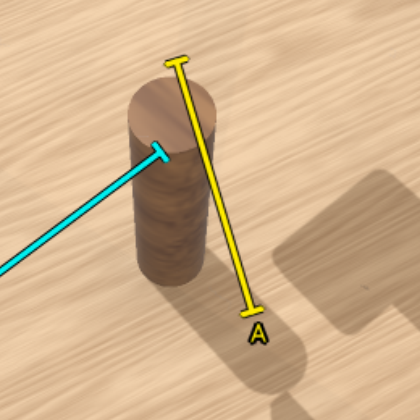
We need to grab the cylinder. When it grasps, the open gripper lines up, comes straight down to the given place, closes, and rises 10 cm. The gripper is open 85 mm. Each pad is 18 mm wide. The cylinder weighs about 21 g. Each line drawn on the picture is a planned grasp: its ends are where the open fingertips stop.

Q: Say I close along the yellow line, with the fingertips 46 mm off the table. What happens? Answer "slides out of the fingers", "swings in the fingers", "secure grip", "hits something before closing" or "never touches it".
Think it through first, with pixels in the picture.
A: Open fingertips: (176, 61) and (252, 311)
Way in: clear.
The fingers overlap it by 41 mm from their tips.
Width at the pads: 20 mm
Once gripped, the pads press on it about 20° from head-on.
Weight: about 21 g
Center of mass: (171, 194), 8 mm horizontally from the middle of where it's gripped
The pads can hold that.
Answer: secure grip
